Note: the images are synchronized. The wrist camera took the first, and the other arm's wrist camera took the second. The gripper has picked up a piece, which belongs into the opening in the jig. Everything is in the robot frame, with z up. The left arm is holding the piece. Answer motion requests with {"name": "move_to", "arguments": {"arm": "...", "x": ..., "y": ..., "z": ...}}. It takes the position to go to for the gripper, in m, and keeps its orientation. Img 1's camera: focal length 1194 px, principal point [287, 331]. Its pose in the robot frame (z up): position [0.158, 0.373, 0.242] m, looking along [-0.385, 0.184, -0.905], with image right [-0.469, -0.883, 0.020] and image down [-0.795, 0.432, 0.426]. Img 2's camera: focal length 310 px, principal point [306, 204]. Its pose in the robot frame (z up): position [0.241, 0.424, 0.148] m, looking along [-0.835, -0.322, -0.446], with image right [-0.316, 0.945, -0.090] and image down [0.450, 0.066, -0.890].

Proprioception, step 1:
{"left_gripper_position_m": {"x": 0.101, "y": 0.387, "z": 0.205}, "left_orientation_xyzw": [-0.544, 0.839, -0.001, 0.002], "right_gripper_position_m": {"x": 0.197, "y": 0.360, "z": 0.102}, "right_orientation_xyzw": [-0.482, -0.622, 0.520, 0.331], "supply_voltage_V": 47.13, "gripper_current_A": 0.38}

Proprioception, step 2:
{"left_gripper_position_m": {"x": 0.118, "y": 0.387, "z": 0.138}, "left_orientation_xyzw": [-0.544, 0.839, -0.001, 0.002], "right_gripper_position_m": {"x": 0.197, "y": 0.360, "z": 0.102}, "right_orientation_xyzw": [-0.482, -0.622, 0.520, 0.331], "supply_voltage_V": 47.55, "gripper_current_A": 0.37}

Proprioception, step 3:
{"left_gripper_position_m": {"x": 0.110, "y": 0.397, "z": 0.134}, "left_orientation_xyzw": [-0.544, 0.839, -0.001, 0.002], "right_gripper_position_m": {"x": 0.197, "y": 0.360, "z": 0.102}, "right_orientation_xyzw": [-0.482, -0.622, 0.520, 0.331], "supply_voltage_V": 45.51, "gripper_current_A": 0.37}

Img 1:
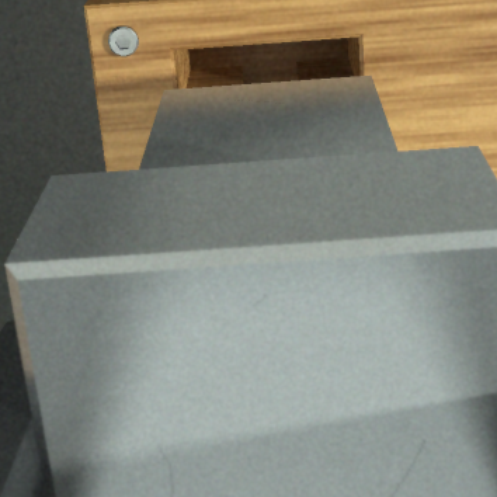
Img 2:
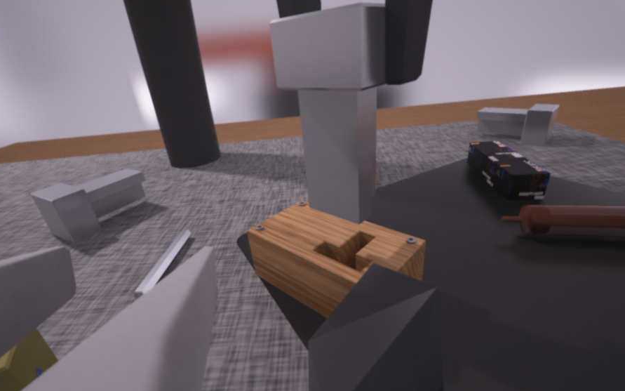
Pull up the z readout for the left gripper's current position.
0.134
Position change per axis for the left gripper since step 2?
{"x": -0.008, "y": 0.010, "z": -0.004}
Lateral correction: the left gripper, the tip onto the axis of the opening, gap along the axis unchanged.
{"name": "move_to", "arguments": {"arm": "left", "x": 0.110, "y": 0.397, "z": 0.134}}
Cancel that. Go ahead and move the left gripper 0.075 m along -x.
{"name": "move_to", "arguments": {"arm": "left", "x": 0.035, "y": 0.397, "z": 0.134}}
